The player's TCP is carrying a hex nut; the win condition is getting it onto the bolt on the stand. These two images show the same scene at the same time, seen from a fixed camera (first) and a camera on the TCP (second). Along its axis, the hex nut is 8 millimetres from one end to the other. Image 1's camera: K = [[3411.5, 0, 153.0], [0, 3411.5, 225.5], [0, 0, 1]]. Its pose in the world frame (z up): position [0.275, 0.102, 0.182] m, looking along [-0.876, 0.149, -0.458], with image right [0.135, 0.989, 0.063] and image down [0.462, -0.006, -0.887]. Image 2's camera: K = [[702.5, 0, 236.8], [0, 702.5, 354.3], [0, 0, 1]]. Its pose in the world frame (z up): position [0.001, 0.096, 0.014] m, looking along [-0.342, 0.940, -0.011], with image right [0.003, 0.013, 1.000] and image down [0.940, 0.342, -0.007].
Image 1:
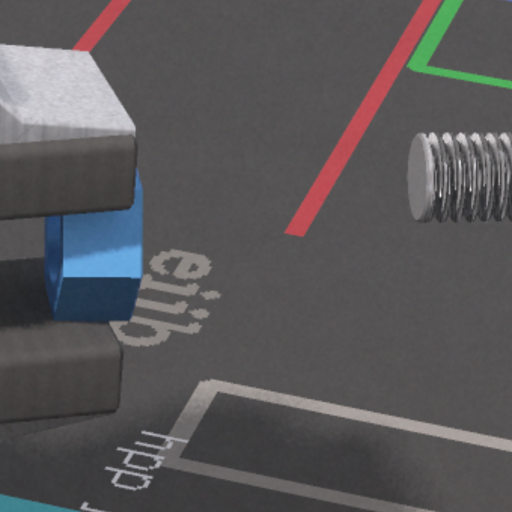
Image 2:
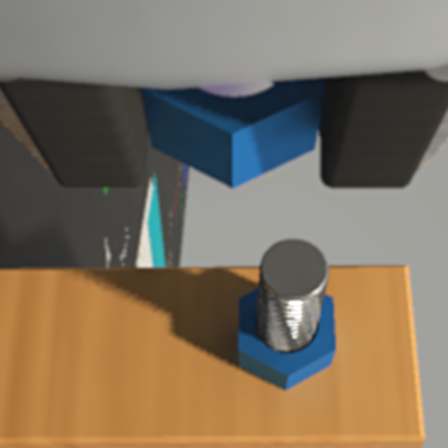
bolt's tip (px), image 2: [294, 267]

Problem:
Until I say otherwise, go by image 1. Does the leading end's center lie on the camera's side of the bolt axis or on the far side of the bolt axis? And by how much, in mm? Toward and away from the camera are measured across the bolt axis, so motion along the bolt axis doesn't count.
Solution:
far side, 5.6 mm

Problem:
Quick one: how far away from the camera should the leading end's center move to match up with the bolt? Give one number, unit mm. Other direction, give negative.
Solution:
-5.6
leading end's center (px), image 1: [132, 235]
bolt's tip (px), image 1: [417, 177]
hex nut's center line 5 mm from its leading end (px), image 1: [86, 234]
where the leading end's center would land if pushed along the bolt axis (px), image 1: [405, 233]
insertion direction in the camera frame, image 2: [0.01, 0.34, 0.94]
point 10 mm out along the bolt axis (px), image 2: [299, 231]
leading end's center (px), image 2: [233, 111]
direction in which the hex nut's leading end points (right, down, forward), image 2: [0.00, 0.34, 0.94]

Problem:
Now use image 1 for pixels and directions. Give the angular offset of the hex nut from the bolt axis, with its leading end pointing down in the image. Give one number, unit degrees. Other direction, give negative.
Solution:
+1
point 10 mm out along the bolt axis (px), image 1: [325, 178]
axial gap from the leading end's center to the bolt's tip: 30.1 mm
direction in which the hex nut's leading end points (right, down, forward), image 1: [0.99, 0.01, 0.15]
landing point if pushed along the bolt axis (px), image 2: [237, 254]

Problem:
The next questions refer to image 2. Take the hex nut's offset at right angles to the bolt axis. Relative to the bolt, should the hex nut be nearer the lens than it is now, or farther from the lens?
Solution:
Nearer

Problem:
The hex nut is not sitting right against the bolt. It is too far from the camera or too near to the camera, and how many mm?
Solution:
Too far from the camera, by 1.7 mm.
